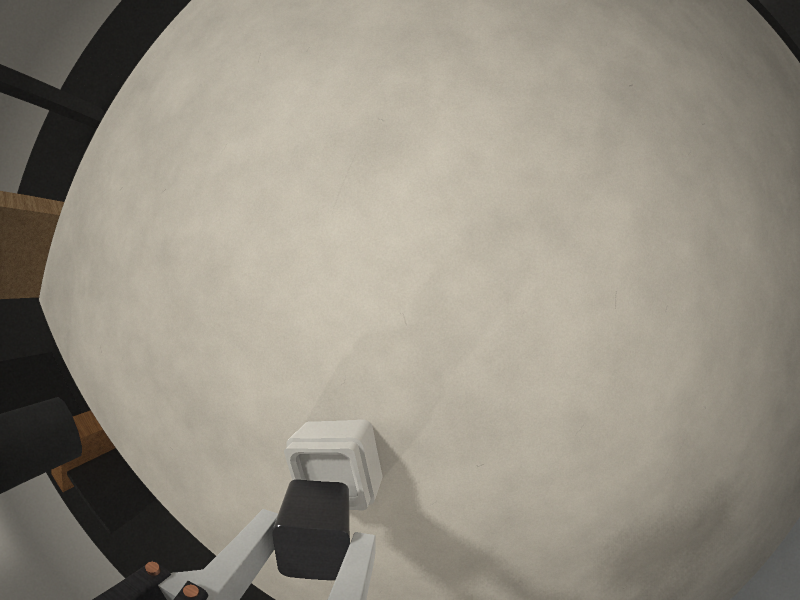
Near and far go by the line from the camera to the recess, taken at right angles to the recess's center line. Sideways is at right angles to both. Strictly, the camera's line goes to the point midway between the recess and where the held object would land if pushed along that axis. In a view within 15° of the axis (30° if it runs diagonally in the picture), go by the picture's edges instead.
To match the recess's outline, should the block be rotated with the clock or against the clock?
against

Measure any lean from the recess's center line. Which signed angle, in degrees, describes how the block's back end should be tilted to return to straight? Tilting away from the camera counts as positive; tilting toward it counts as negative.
+13.4°

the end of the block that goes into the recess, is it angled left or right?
left

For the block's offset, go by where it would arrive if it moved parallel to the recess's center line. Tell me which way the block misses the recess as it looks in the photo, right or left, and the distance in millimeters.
Right, 3 millimeters

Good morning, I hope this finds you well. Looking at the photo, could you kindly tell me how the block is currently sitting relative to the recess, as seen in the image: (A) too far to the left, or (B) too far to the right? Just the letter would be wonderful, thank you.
B

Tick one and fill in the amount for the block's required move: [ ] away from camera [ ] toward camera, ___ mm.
Toward camera, 6 mm
